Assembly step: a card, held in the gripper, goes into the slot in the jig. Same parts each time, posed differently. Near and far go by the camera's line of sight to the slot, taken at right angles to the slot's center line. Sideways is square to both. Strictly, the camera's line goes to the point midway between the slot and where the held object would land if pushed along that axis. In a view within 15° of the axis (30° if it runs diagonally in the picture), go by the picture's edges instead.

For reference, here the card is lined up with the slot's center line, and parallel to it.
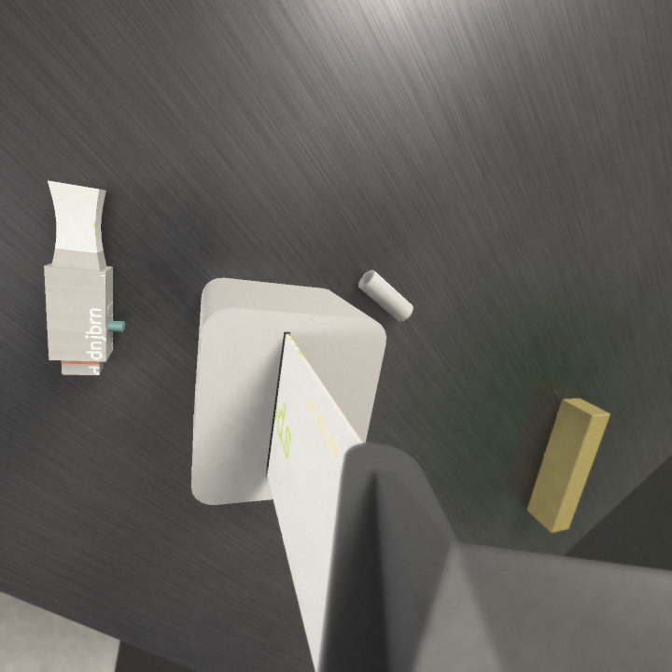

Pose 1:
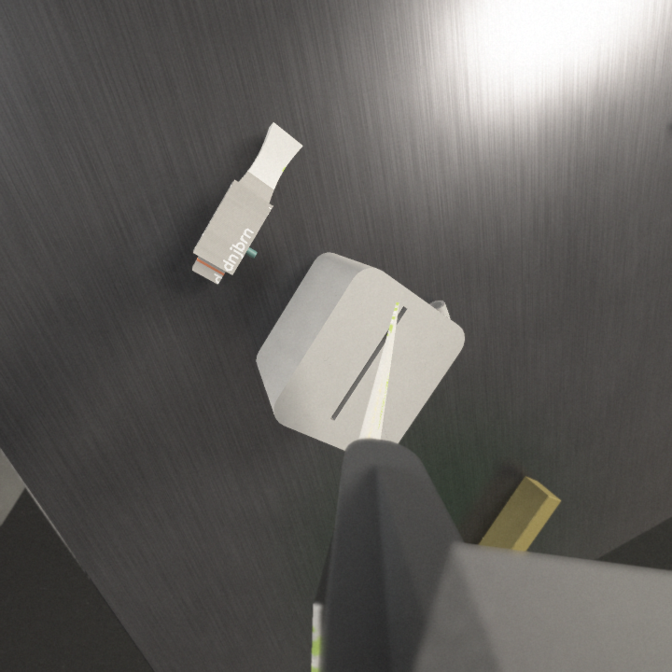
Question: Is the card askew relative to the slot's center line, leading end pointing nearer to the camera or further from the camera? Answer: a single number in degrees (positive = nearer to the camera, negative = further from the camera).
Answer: -17

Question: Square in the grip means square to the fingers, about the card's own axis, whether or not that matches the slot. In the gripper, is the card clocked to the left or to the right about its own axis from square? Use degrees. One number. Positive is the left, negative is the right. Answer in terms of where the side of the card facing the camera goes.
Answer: 4

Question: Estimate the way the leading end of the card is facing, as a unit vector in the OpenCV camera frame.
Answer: [0.24, -0.46, 0.86]

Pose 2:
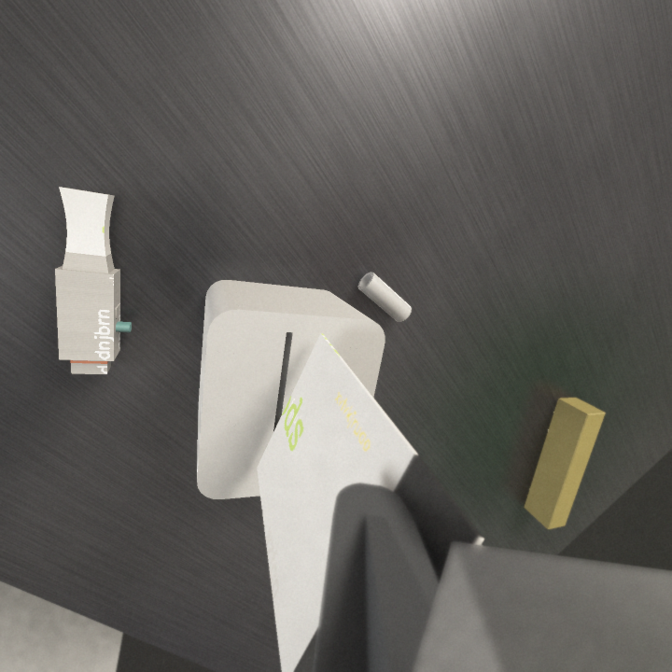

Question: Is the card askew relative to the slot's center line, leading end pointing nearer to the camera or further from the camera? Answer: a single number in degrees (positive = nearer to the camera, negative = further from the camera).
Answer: -1

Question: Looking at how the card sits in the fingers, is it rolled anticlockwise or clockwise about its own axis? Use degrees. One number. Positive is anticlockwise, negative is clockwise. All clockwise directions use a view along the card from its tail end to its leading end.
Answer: -17

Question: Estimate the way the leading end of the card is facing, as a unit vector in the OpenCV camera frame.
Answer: [-0.27, -0.31, 0.91]
